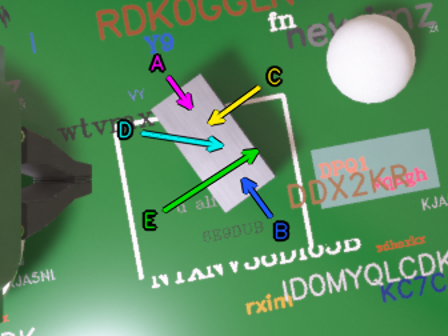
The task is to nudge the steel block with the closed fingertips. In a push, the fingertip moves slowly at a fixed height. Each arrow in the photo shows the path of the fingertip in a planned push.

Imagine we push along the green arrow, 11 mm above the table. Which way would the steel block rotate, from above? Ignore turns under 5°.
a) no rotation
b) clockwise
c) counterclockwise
c
